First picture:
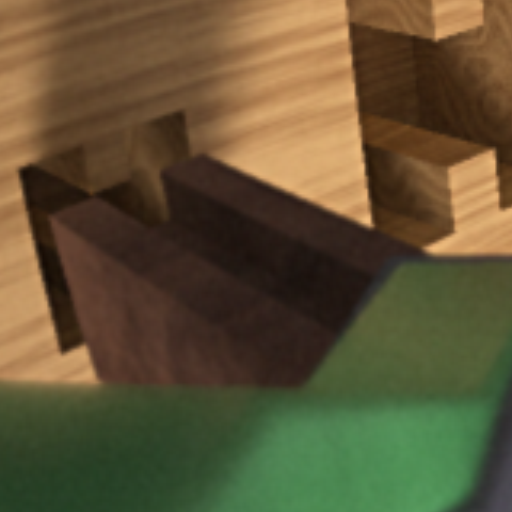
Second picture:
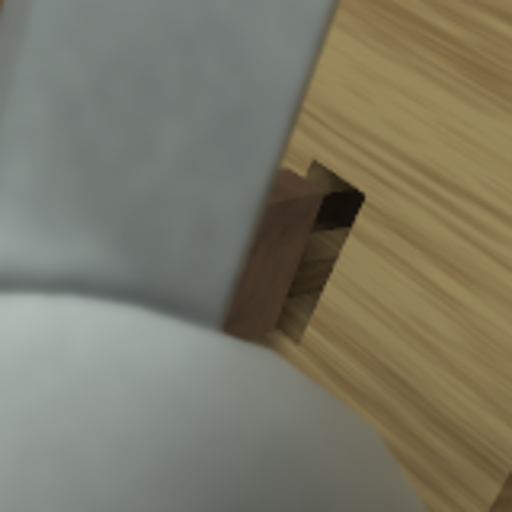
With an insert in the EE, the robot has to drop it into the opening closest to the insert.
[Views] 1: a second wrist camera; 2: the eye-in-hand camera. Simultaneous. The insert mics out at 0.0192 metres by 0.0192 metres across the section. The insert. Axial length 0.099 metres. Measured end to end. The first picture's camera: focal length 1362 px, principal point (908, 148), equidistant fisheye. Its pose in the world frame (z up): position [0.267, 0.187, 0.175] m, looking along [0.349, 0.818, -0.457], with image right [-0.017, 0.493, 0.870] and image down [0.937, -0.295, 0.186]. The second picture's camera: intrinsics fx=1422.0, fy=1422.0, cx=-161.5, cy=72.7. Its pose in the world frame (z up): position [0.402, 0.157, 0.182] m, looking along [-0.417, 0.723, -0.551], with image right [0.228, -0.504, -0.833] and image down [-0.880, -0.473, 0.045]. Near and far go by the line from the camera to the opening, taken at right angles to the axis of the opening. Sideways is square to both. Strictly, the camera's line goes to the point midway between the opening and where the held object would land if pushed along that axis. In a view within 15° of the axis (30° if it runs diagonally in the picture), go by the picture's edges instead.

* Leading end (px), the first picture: (146, 265)
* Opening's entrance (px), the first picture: (120, 230)
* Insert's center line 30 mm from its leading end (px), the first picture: (287, 351)
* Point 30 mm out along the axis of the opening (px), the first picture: (269, 303)
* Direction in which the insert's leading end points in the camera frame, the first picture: [-0.83, -0.20, 0.52]
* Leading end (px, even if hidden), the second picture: (237, 220)
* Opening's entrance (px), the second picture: (265, 222)
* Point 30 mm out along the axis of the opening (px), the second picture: (88, 249)
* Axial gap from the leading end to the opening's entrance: 7.1 mm
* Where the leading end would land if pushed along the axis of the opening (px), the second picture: (276, 214)
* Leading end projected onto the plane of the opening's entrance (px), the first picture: (115, 249)
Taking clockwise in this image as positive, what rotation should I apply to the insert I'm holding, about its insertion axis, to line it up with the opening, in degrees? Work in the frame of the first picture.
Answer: +3°
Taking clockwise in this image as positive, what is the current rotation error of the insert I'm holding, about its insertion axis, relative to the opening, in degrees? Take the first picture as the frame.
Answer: -3°
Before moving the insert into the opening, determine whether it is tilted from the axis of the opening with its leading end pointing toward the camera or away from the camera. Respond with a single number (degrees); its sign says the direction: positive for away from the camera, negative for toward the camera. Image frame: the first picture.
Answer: 4
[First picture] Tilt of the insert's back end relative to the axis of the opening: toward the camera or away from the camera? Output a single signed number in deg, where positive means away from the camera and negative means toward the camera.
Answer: -4
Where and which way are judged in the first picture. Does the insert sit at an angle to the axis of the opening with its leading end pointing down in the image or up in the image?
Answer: Up
